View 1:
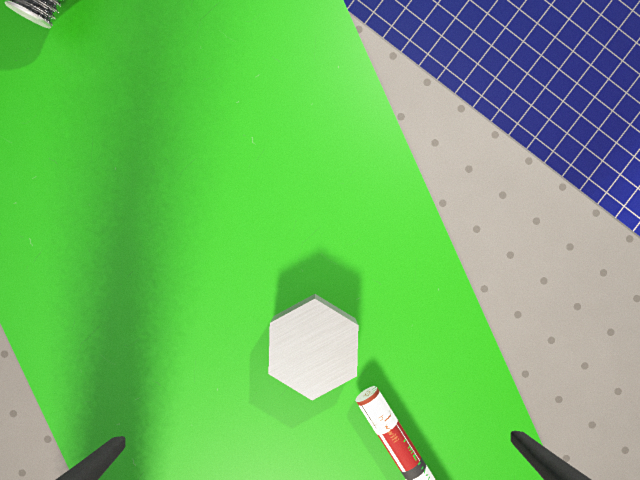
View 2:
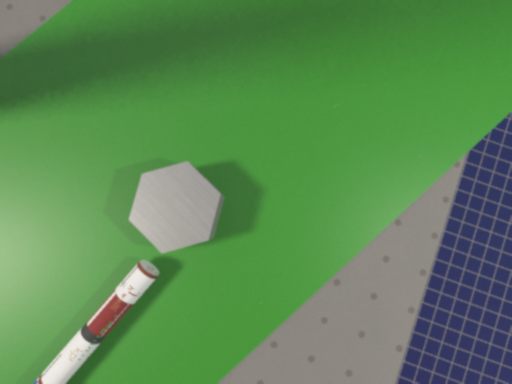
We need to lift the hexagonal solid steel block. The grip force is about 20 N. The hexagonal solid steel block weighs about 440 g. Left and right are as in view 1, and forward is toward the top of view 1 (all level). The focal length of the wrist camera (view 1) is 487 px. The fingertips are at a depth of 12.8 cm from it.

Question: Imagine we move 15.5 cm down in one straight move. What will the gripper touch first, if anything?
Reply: Nothing
